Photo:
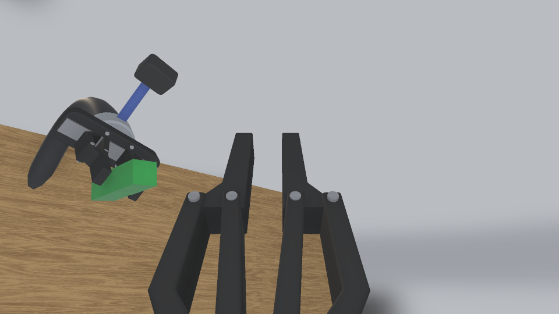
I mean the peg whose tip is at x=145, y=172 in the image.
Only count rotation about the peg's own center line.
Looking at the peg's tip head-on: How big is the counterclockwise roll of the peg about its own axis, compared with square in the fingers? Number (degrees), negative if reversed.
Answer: 22

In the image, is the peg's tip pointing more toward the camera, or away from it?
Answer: toward
